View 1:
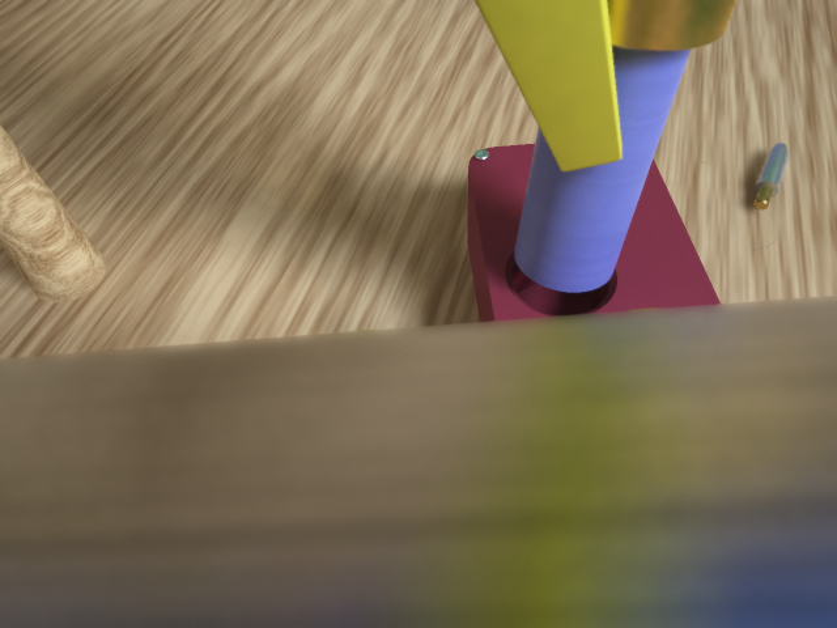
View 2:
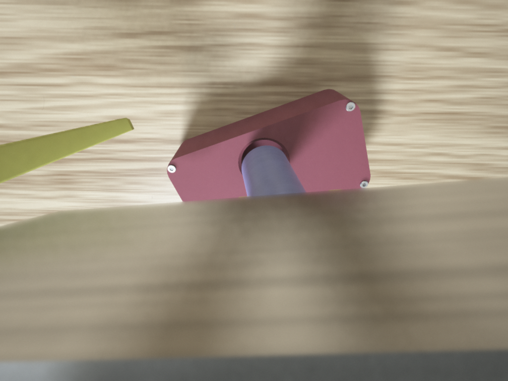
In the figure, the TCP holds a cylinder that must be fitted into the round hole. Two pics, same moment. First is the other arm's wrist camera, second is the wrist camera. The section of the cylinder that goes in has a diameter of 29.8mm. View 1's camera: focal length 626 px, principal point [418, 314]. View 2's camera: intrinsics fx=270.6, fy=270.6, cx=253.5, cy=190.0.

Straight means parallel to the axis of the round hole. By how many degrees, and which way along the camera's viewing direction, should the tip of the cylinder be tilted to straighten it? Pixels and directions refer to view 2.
4° away from the camera
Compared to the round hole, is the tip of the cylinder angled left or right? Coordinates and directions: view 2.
Left.
